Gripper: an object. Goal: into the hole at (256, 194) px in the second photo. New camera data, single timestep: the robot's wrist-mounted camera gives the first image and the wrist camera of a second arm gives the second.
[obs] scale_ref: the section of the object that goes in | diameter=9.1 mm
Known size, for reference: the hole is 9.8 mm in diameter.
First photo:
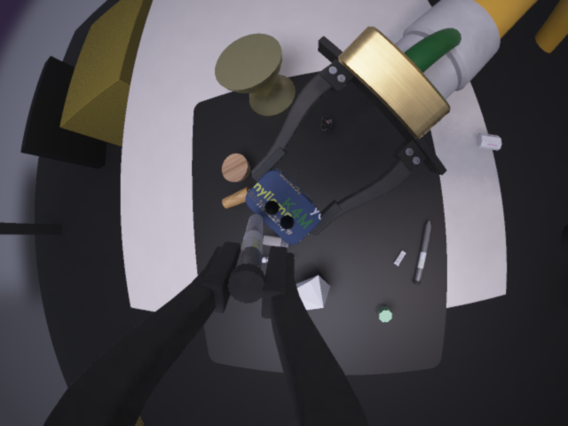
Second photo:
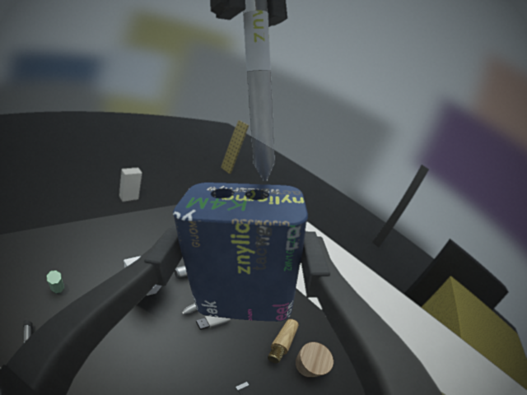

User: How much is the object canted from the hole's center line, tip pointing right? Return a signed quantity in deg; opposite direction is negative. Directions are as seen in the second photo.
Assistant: +4
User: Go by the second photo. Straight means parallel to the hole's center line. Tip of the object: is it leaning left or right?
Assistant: Right.
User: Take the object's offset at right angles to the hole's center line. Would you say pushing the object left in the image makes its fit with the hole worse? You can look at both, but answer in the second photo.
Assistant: No
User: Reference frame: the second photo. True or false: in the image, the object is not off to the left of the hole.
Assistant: True
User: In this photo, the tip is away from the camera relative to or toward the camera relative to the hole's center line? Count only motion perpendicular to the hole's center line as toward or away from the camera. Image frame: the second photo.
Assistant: away
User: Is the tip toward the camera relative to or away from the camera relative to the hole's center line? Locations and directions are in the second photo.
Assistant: away
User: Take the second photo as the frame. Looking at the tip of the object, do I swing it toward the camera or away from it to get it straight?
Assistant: Toward
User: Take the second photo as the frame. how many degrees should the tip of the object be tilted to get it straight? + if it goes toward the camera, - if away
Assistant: +4°
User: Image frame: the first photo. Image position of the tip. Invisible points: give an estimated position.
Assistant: [256, 218]
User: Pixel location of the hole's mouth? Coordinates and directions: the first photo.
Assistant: [271, 207]
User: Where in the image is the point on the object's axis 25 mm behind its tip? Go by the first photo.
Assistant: [254, 227]
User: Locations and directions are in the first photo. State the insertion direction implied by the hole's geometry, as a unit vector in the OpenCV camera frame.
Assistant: [0.02, -0.19, 0.98]
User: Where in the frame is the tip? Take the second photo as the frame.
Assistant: [264, 179]
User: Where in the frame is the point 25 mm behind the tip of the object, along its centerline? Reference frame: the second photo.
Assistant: [261, 124]
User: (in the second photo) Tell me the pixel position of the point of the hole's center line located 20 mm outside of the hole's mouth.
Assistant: [257, 145]
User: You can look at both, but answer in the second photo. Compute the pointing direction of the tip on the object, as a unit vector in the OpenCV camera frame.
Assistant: [0.05, 0.86, 0.50]
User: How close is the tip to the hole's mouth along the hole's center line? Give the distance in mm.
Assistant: 1.6 mm
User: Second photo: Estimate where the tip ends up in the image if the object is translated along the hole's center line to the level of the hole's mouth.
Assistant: [264, 183]
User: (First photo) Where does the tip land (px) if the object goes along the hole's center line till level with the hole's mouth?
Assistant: [256, 217]
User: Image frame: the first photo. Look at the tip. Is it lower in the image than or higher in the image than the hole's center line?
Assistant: lower
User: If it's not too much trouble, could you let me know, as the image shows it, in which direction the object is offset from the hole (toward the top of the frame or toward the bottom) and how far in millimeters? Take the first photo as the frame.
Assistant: Toward the bottom of the frame, 6.7 mm
